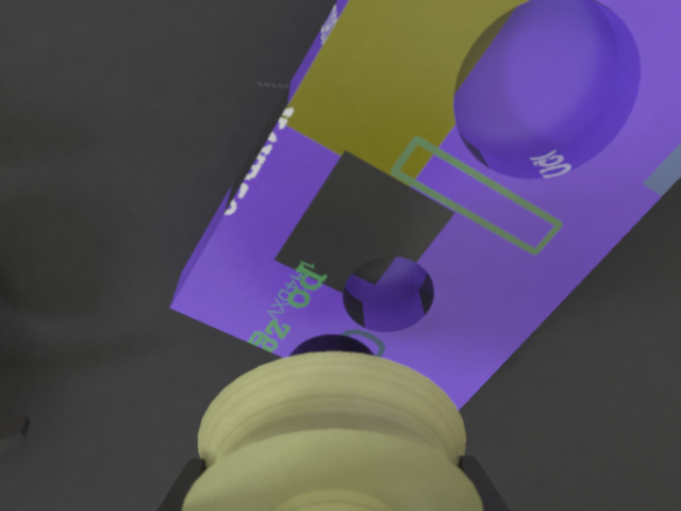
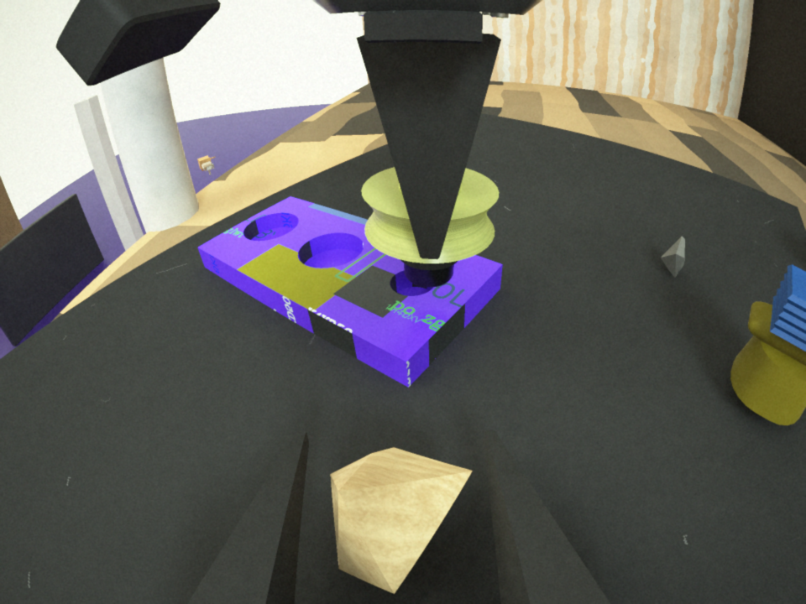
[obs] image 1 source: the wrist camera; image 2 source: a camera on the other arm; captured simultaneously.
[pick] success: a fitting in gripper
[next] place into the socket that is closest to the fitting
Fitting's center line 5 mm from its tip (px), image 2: x=429, y=262
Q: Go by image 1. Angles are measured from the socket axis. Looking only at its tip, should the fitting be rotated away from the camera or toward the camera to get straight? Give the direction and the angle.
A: Away from the camera, 2°
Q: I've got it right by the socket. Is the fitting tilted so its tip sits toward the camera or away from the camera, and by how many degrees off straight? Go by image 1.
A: Tip toward the camera, 2°
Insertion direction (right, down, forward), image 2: [0.06, 0.78, 0.63]
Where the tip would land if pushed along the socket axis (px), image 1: x=330, y=326
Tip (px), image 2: x=428, y=273
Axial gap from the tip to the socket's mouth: 14 mm
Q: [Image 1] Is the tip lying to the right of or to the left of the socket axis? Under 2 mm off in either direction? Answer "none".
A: Left
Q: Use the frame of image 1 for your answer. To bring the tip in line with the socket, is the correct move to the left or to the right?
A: Right
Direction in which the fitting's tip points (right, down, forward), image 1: [-0.02, -0.55, 0.83]
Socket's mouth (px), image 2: x=412, y=281
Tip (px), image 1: x=331, y=368
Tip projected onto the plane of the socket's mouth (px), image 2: x=429, y=300
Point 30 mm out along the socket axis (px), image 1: x=404, y=389
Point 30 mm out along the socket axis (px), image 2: x=409, y=223
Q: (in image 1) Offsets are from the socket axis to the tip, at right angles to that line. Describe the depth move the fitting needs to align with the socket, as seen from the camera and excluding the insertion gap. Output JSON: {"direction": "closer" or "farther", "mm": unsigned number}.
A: {"direction": "closer", "mm": 7}
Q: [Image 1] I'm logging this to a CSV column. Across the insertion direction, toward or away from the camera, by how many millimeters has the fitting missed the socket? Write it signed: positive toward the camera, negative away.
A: -7
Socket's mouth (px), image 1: x=388, y=295
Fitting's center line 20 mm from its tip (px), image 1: x=332, y=444
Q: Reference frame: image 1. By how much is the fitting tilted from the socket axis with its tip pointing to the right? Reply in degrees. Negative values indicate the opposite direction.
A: 1
